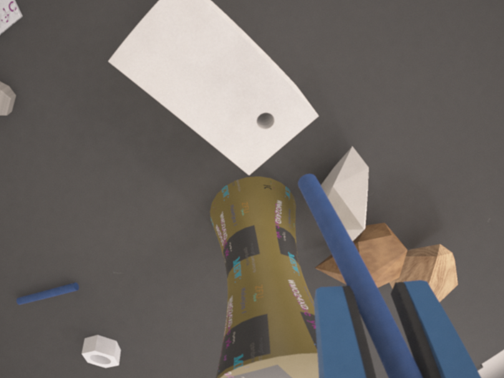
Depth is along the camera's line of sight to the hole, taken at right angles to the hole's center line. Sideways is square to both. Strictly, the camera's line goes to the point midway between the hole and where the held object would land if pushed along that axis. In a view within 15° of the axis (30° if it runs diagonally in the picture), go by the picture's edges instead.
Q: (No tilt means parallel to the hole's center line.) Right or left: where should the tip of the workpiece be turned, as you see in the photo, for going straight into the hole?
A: right
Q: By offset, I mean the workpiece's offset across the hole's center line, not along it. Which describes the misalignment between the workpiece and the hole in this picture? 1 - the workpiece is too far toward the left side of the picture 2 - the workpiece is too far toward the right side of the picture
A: 2
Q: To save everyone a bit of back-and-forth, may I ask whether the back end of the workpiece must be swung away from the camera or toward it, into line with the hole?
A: Toward
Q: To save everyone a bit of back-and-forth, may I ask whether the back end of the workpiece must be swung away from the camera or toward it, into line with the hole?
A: Toward
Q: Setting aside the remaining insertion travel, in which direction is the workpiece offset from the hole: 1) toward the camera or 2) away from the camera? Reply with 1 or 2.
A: 2
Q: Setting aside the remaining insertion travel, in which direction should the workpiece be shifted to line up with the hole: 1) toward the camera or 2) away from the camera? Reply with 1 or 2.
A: 1
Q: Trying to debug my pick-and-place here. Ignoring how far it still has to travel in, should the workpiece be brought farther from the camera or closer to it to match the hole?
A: Closer
